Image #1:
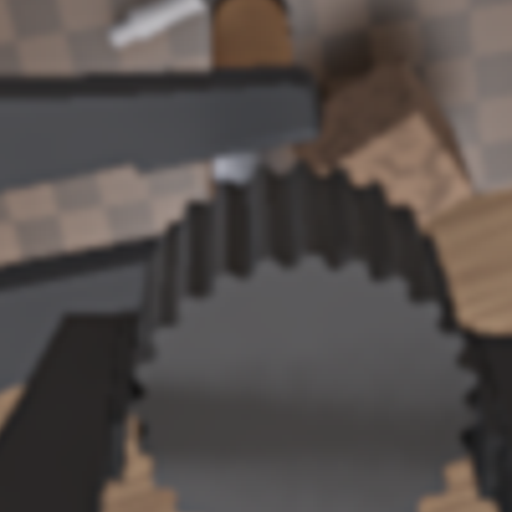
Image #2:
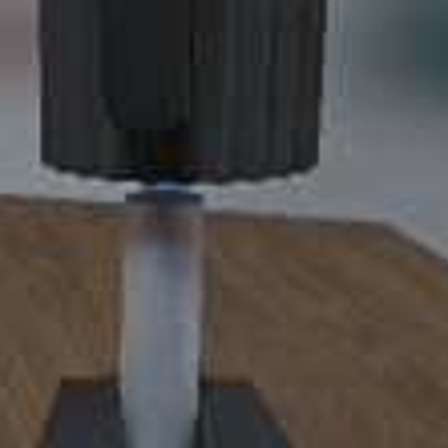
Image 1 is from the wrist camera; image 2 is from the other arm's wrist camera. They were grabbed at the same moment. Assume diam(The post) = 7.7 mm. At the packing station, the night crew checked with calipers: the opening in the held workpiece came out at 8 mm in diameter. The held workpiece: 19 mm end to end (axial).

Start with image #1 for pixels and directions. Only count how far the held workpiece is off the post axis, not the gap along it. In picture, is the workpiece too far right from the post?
Yes

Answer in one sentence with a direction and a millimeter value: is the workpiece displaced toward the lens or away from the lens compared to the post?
It is displaced 1 mm away from the lens.

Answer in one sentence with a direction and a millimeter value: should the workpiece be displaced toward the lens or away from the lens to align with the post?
It should be displaced 1 mm toward the lens.
